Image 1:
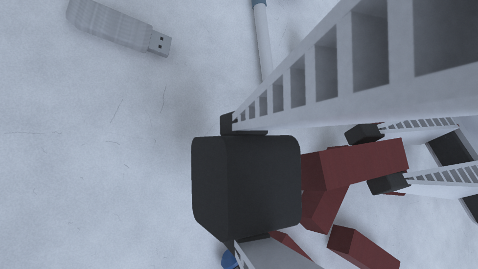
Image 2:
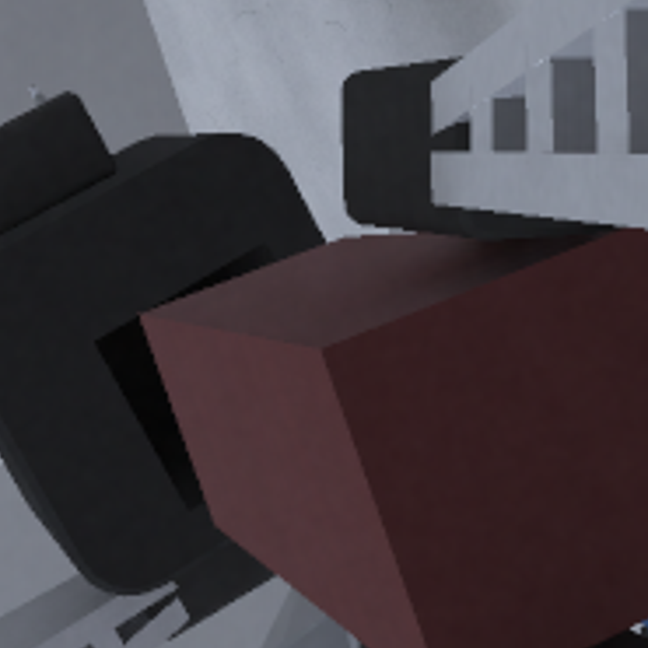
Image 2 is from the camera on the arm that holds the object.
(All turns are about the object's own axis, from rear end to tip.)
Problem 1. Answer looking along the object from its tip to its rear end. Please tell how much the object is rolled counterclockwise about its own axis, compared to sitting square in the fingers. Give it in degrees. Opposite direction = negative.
-17

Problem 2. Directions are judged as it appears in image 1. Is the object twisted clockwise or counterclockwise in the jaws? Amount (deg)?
Clockwise, 17°

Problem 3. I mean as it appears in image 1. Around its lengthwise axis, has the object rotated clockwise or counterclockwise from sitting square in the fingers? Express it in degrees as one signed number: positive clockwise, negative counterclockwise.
17
